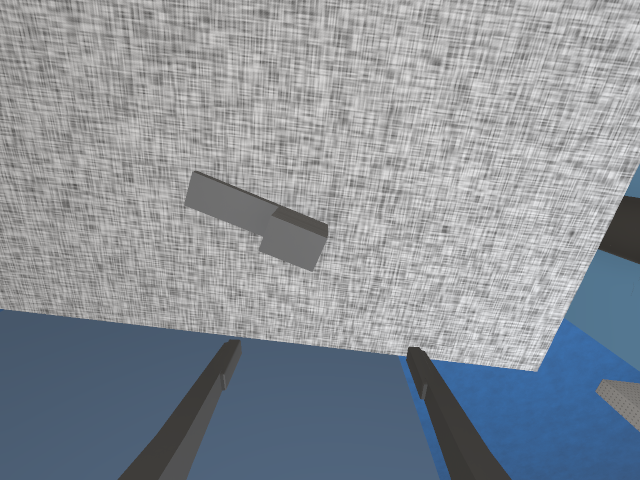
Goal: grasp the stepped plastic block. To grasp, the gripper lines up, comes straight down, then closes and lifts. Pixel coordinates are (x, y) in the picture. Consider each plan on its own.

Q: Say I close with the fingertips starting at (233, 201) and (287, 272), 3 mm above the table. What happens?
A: A finger hits the stepped plastic block on the way in.

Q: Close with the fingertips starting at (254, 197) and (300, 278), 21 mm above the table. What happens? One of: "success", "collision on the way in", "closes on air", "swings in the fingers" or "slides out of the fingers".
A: slides out of the fingers

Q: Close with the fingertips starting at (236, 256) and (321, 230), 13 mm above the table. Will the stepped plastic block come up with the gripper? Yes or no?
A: No
